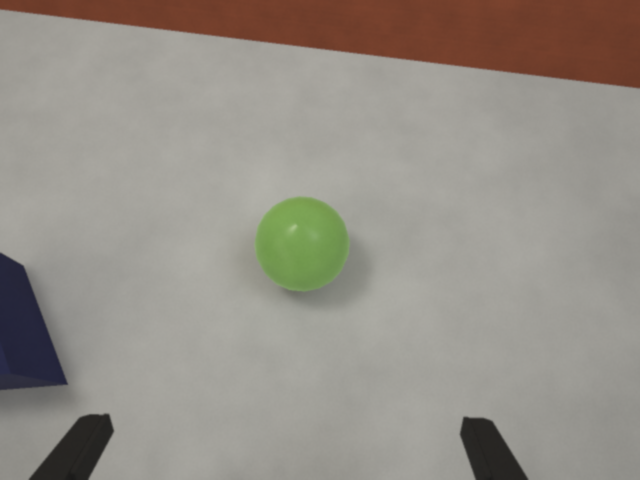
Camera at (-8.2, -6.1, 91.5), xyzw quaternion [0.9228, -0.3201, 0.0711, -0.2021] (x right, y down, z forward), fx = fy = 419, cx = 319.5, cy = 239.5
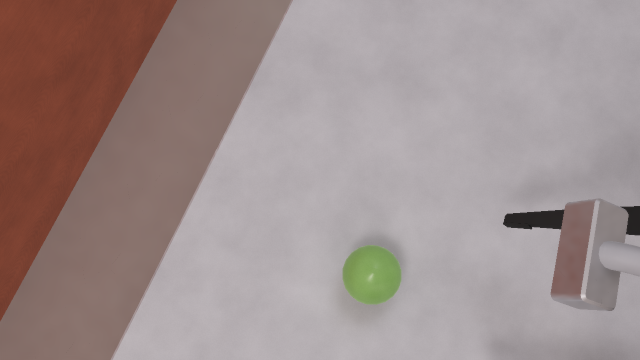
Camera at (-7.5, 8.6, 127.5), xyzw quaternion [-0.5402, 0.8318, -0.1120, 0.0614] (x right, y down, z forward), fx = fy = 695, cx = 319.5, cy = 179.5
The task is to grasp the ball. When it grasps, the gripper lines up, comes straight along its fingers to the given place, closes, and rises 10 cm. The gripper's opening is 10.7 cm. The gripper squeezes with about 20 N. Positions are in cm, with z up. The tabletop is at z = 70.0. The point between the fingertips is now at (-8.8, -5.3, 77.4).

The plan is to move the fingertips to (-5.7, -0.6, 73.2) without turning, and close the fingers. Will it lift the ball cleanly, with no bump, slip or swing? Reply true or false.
false

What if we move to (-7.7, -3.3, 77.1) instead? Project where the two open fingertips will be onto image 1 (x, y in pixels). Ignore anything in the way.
(120, 347) and (438, 350)
